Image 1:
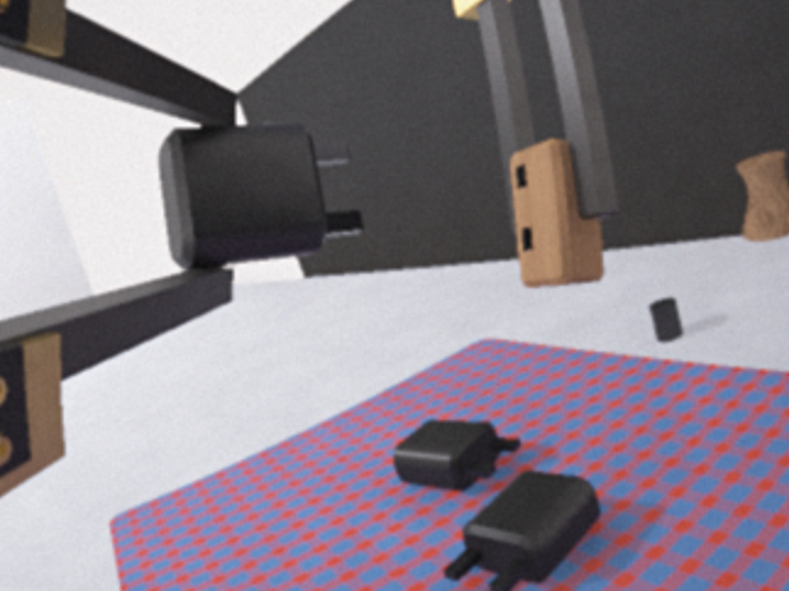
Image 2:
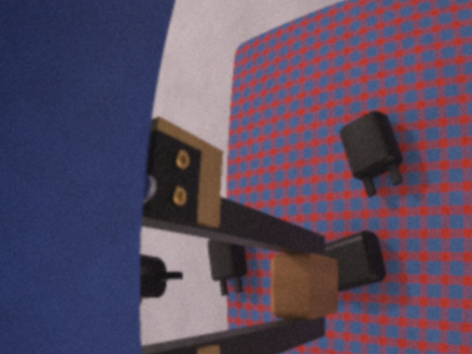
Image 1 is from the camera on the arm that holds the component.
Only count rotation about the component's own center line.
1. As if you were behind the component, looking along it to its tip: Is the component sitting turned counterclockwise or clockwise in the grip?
Counterclockwise

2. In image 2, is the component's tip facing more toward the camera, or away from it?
Toward

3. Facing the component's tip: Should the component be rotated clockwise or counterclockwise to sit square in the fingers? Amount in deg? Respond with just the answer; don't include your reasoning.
Counterclockwise, 15°

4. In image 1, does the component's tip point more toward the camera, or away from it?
Away

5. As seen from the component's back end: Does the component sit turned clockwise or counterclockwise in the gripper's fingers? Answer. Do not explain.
Counterclockwise

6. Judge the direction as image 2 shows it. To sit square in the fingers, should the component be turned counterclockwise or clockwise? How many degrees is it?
Counterclockwise, 15°
